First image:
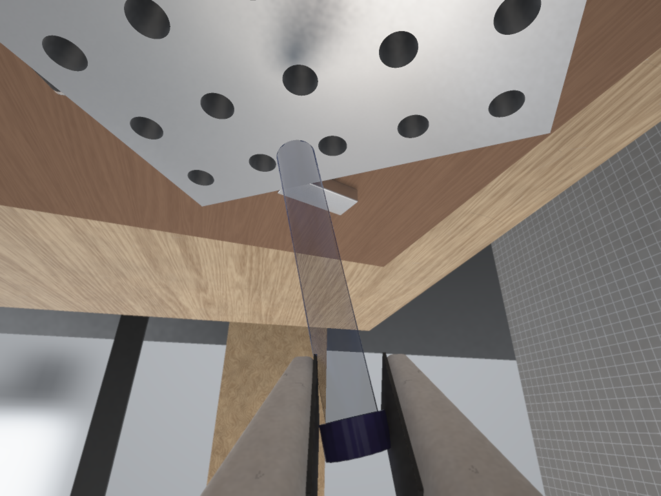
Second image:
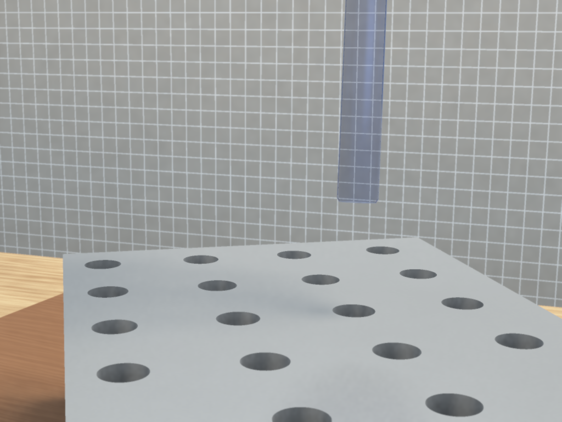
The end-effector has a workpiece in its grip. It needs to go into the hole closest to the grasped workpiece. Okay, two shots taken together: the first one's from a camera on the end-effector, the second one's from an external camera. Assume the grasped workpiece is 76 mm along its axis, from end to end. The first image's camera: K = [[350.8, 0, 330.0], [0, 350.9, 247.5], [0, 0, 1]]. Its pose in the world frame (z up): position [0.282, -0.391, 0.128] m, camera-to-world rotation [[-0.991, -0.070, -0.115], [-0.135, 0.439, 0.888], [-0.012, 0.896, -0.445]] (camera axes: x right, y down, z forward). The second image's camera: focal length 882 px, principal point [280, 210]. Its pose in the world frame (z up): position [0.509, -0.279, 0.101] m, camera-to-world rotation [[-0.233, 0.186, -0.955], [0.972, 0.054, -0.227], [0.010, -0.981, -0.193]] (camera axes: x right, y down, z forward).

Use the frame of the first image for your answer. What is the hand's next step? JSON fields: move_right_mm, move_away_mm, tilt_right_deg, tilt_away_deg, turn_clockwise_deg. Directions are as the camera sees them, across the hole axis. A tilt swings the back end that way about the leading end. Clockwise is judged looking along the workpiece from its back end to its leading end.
{"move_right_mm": 0.0, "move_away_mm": -0.2, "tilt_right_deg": -13, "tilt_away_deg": 1, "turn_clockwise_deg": 0}
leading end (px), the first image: [295, 152]
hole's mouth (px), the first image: [300, 80]
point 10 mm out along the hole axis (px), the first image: [298, 102]
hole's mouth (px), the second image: [353, 310]
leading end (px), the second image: [357, 202]
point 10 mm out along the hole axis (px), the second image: [354, 274]
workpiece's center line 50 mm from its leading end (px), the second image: [365, 12]
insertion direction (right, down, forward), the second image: [-0.01, 0.98, 0.19]
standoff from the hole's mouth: 29.6 mm
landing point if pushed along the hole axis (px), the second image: [354, 310]
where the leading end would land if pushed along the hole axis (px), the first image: [300, 81]
